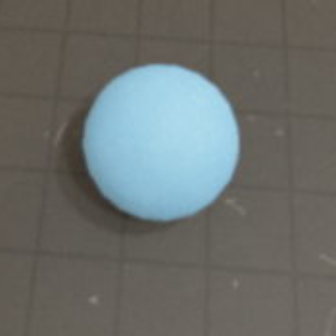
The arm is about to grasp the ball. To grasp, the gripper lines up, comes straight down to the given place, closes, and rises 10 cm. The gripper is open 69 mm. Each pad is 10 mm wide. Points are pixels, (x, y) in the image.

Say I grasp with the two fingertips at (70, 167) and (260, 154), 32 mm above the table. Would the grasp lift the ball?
Yes
